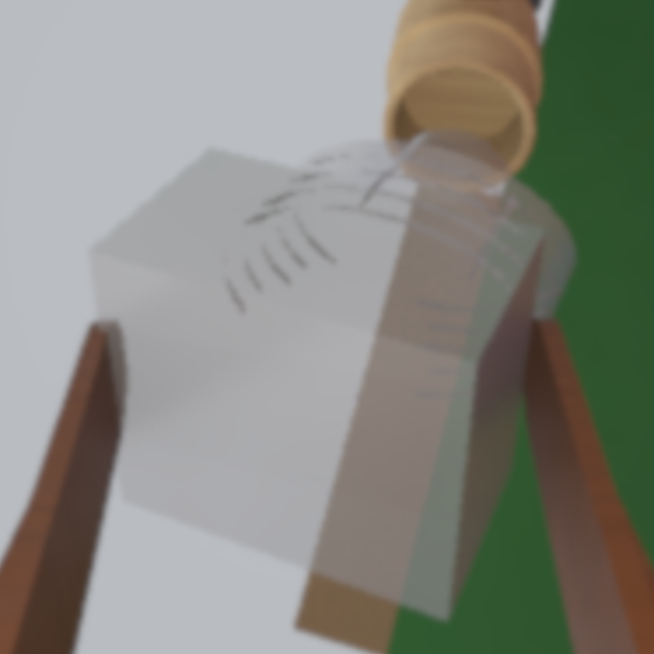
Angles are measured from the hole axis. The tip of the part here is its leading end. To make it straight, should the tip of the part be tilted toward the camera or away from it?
The tip should be tilted 3° toward the camera.

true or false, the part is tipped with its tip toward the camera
false

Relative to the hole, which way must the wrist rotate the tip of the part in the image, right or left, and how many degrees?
Left, 16 degrees

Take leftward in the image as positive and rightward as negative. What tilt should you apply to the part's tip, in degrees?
16°

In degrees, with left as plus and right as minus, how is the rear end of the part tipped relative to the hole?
+16°

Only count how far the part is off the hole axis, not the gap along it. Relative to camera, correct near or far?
Near

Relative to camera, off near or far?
Far
